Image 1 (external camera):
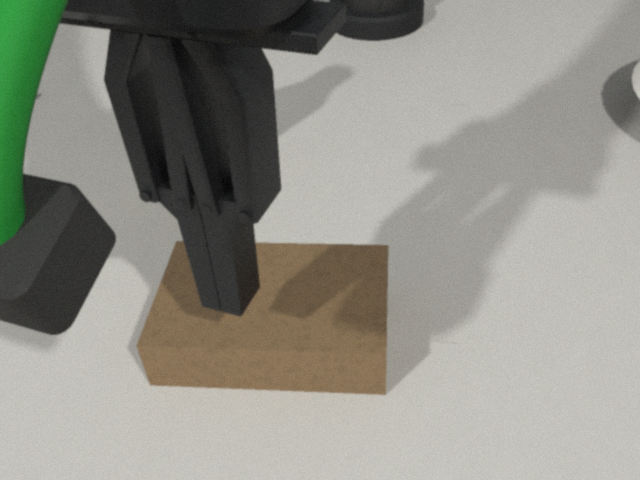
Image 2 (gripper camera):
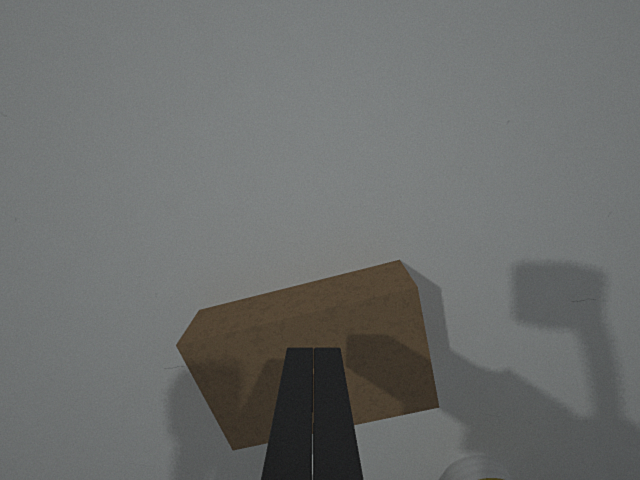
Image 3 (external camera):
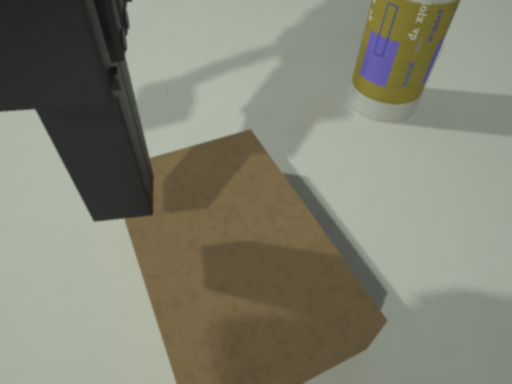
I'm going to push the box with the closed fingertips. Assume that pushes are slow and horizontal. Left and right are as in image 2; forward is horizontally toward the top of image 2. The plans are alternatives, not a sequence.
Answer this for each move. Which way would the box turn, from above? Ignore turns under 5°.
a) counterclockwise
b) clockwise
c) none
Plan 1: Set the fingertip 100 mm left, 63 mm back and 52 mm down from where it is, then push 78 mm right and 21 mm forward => c
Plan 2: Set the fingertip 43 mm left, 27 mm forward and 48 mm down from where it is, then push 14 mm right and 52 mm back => a
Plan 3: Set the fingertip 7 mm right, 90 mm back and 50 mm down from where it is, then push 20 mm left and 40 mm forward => b
